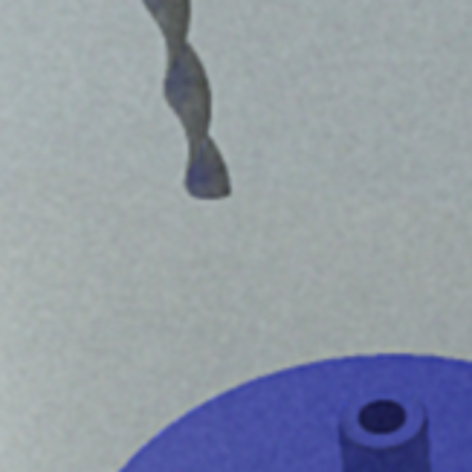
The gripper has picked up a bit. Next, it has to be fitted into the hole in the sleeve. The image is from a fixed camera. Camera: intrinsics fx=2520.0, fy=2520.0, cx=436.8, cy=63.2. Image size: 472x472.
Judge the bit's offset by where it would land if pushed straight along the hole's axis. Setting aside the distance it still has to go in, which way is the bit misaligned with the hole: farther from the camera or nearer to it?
Farther
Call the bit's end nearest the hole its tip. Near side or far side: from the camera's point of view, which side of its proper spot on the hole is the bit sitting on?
Far side
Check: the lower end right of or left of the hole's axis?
Left
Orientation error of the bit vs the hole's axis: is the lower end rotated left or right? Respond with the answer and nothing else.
Right
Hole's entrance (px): (382, 416)
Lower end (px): (209, 193)
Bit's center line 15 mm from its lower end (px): (188, 96)
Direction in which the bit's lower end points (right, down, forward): [0.12, 0.80, 0.59]
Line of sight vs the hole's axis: 45°
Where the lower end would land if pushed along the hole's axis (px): (223, 295)
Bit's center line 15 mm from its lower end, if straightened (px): (196, 96)
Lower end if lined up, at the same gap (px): (373, 312)
